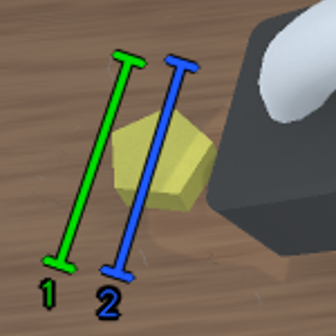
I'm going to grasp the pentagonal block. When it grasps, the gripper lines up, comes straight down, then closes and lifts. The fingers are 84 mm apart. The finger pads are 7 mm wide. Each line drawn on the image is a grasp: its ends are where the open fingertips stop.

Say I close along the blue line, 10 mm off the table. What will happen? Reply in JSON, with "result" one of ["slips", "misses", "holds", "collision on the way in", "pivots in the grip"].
{"result": "holds"}
